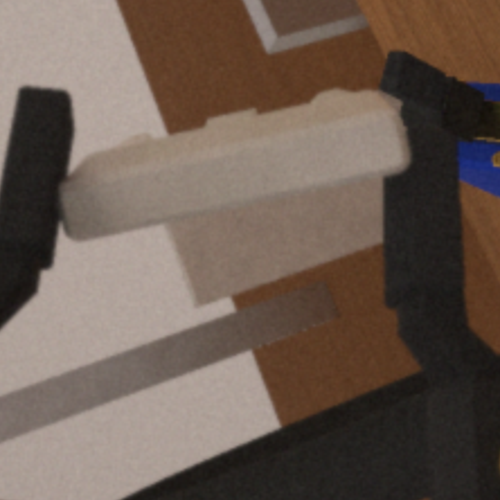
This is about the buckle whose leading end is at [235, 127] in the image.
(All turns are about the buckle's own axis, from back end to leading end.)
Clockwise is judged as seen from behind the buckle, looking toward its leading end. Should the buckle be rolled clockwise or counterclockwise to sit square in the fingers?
Clockwise

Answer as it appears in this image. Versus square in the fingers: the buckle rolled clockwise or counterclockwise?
Counterclockwise

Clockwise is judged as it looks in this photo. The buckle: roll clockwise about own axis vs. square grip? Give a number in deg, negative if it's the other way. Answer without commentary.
-20

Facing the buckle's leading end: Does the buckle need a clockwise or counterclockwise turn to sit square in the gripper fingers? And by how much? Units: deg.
20° counterclockwise
